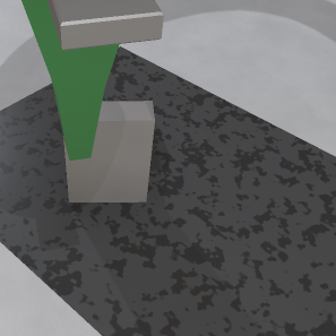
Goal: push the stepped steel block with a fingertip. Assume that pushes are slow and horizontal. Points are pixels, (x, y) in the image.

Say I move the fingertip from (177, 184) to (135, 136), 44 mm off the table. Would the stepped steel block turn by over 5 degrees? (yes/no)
yes
